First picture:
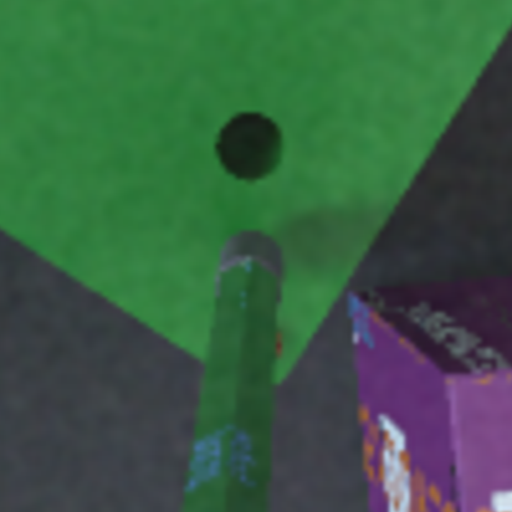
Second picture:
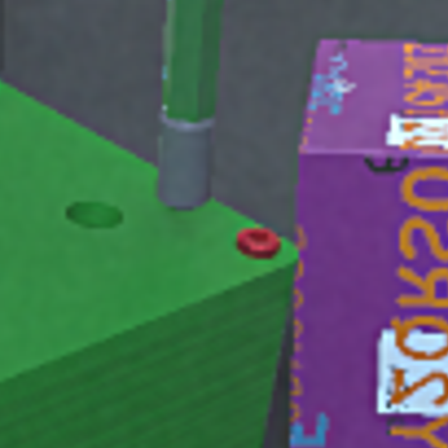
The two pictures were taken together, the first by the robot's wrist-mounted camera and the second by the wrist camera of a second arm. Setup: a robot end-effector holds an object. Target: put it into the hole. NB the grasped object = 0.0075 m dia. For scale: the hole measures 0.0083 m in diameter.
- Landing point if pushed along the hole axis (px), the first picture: (249, 246)
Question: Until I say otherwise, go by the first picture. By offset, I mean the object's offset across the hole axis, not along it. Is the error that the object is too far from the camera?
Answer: Yes
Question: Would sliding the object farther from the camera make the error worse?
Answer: Yes
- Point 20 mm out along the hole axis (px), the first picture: (259, 194)
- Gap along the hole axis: 0.5 cm
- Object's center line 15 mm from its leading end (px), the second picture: (188, 104)
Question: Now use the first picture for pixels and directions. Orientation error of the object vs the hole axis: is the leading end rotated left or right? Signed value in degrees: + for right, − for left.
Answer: 4
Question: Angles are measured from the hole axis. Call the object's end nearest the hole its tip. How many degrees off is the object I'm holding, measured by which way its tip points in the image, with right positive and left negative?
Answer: 4°
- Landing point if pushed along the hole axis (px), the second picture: (177, 233)
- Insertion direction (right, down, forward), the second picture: [-0.14, 0.88, 0.45]
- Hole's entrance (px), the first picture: (250, 146)
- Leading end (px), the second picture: (182, 200)
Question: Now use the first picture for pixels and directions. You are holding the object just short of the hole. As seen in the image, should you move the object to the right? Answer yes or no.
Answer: Yes
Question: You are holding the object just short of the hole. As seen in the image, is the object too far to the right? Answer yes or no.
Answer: No
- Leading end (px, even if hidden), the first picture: (251, 260)
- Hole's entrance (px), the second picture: (94, 214)
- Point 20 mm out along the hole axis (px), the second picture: (111, 84)
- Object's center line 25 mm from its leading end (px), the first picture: (245, 319)
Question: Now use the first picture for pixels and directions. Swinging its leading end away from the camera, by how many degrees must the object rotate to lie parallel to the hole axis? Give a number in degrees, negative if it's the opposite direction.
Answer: -5
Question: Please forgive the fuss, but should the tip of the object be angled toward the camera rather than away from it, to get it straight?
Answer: Yes
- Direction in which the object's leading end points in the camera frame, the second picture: [-0.06, 0.86, 0.51]
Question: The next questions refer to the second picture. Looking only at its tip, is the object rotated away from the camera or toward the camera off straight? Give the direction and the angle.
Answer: Away from the camera, 4°
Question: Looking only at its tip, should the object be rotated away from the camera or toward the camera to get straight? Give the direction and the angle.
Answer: Toward the camera, 4°
